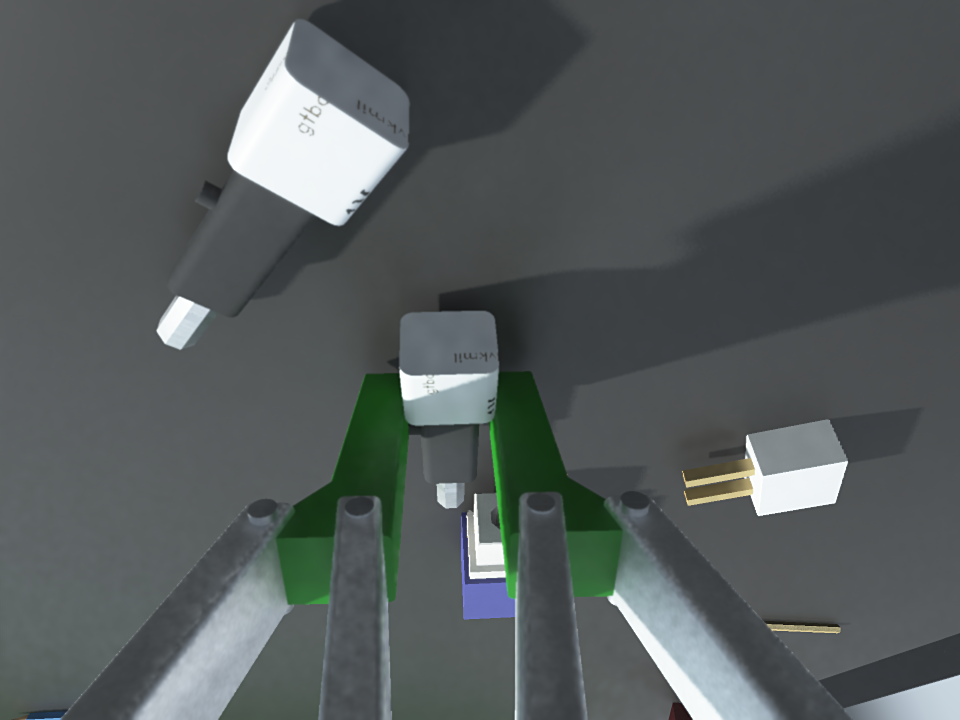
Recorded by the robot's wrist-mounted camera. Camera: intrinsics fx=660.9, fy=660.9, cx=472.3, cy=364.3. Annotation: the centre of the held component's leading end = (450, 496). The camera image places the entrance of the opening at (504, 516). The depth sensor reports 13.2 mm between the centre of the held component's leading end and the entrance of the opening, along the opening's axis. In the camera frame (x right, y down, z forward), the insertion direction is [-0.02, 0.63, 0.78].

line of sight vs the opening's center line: 26°
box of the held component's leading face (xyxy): [437, 484, 464, 508]

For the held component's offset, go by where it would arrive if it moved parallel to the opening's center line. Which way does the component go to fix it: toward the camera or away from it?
Away from the camera, 2 mm.

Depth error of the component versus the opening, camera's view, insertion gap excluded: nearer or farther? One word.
nearer

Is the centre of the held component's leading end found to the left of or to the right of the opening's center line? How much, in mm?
15 mm left
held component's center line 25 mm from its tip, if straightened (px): (450, 447)

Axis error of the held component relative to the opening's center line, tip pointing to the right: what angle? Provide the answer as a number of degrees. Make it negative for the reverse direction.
0
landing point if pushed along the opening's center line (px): (450, 518)
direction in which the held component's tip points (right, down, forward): [-0.02, 0.63, 0.78]
